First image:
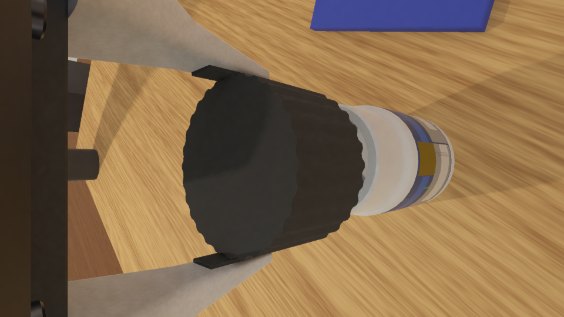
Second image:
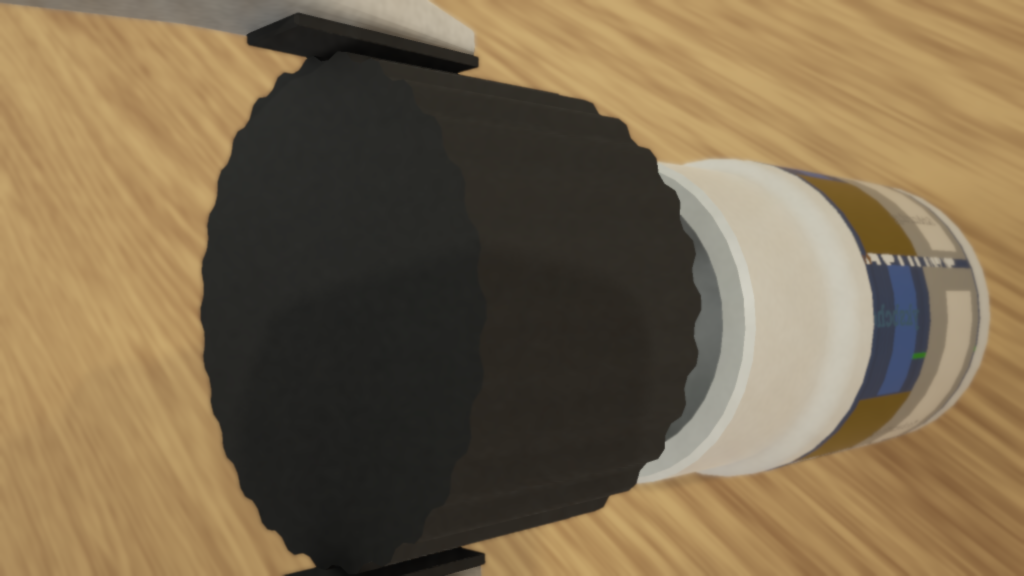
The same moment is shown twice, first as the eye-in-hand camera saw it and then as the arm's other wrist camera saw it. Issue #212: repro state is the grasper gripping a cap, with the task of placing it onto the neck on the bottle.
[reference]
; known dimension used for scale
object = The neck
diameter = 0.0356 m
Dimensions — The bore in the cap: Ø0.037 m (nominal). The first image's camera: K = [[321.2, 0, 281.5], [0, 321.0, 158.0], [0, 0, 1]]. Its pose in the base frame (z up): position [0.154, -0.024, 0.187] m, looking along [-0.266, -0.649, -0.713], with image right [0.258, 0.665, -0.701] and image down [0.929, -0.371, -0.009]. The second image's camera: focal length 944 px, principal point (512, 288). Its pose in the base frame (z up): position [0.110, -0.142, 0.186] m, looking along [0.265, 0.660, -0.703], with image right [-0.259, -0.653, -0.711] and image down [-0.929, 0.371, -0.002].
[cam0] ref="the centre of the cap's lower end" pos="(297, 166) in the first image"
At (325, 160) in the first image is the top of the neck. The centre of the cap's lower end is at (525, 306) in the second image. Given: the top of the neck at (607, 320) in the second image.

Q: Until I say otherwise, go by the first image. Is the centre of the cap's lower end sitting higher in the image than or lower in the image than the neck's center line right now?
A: Lower

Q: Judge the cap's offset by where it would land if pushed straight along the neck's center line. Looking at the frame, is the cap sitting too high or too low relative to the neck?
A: Too low

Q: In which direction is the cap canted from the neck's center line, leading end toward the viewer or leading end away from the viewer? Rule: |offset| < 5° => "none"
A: none

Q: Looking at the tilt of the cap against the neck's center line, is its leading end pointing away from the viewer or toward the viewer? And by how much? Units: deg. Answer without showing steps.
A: Away, 1°
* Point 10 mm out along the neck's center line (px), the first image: (305, 160)
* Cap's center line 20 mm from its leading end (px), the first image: (242, 165)
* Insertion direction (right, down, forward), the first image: [0.70, 0.01, 0.71]
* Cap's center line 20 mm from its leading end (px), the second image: (356, 311)
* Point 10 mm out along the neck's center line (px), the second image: (545, 322)
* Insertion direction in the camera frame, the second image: [0.71, 0.00, 0.70]
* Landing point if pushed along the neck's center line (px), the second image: (608, 304)
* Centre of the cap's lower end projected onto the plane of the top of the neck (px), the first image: (325, 165)
